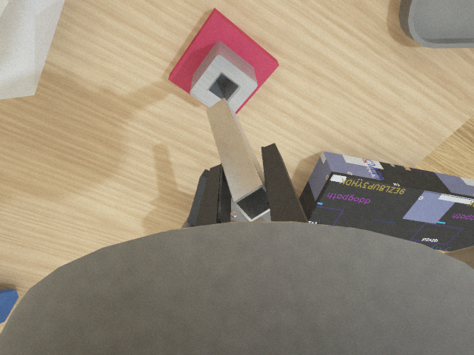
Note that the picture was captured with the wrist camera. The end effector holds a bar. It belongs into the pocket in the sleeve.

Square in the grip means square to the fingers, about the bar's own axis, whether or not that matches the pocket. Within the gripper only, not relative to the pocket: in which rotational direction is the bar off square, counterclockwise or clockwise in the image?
Counterclockwise
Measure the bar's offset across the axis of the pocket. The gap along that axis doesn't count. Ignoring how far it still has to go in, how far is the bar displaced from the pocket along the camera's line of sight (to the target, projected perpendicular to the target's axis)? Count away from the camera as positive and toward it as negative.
-1.1 mm
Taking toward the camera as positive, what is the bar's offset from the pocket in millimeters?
1.1 mm
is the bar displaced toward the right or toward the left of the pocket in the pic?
toward the left
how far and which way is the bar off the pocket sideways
1.4 mm left
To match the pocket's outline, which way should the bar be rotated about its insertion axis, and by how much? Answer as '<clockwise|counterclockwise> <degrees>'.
counterclockwise 19.5
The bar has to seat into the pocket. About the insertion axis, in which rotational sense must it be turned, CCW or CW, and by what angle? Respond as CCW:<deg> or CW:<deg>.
CCW:19.5
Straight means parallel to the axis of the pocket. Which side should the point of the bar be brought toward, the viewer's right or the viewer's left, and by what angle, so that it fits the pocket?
The viewer's right, 8.9°
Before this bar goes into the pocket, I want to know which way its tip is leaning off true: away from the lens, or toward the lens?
Away from the lens
